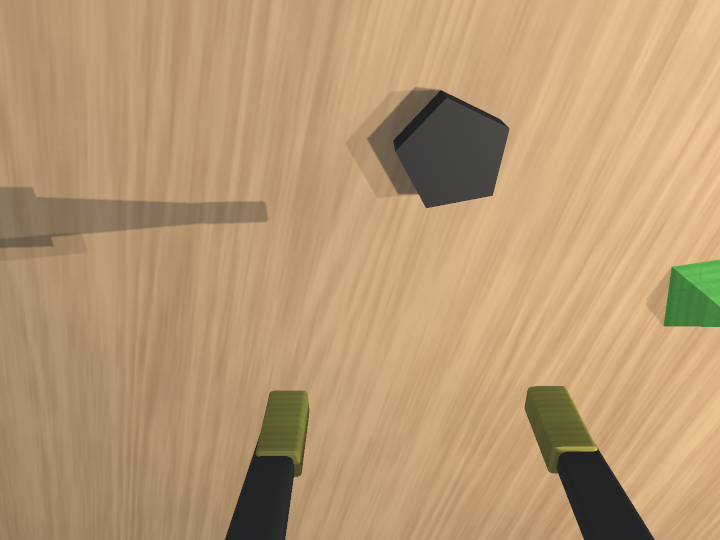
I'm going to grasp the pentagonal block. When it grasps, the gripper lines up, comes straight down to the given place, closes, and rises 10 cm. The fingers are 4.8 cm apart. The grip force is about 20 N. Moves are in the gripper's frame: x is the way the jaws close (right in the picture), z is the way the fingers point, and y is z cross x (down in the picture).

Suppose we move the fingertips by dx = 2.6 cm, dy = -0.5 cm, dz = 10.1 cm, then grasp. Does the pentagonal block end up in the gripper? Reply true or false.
false

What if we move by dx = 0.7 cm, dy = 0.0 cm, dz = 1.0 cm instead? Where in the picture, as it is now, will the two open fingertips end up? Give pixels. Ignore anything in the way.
[340, 371] and [542, 368]

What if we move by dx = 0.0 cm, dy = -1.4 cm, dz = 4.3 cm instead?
[319, 256] and [489, 252]

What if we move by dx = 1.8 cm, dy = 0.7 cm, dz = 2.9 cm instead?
[384, 344] and [557, 341]

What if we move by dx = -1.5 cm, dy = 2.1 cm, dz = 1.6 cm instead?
[263, 417] and [440, 414]

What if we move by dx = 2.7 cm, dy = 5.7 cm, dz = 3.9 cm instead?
[409, 442] and [550, 440]

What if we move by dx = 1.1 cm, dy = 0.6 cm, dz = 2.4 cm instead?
[358, 354] and [537, 350]
